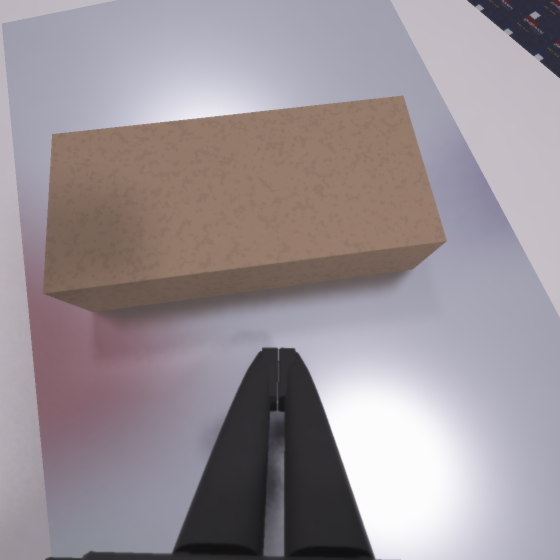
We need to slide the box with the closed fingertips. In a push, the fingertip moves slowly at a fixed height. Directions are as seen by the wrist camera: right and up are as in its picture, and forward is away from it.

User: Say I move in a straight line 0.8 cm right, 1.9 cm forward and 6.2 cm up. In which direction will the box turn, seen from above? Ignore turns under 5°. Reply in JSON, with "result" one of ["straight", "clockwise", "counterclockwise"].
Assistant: {"result": "counterclockwise"}

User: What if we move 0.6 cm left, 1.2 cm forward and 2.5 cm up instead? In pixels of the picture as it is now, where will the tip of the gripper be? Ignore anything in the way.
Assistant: (266, 296)

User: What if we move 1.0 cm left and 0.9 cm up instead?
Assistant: (254, 333)

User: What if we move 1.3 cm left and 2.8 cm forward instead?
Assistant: (252, 343)

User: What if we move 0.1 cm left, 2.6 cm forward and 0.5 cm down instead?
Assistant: (277, 354)

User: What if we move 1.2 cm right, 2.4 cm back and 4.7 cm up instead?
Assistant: (312, 237)
